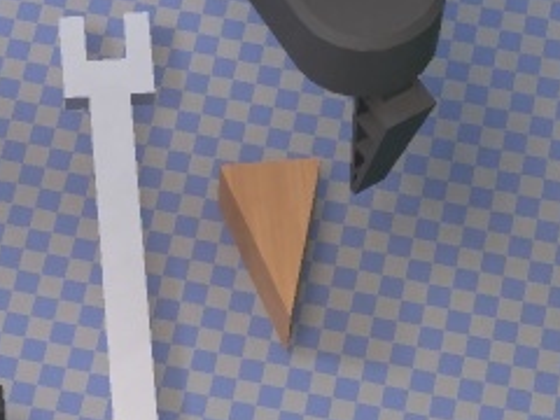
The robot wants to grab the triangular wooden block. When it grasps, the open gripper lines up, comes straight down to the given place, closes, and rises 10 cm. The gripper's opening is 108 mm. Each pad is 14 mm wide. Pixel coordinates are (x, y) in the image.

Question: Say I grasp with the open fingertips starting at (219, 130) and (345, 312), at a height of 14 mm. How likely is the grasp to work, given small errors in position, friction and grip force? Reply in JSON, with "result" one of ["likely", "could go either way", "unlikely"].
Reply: {"result": "could go either way"}
